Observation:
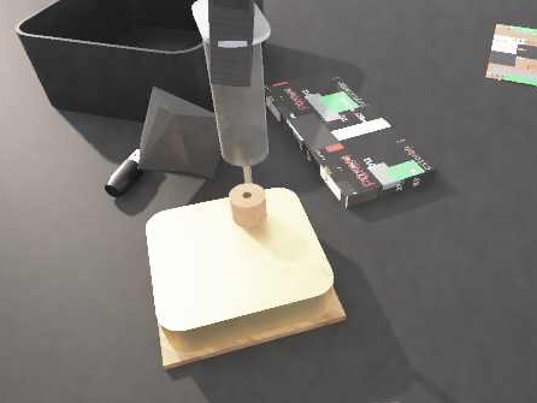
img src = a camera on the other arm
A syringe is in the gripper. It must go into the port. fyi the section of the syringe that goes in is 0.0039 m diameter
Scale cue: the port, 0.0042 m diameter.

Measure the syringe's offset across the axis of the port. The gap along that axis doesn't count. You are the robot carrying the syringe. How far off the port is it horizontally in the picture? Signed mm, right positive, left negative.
+1.3 mm

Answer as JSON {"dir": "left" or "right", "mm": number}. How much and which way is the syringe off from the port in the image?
{"dir": "right", "mm": 1.3}

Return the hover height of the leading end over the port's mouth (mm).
7.8

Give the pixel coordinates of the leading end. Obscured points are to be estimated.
[248, 181]

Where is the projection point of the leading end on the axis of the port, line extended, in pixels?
[245, 181]

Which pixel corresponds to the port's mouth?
[247, 195]

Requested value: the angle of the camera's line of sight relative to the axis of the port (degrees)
49

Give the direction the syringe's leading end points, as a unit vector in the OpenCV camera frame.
[0.00, 0.64, 0.76]

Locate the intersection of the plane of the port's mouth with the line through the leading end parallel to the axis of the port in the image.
[250, 195]

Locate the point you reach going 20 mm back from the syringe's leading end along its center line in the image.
[244, 143]
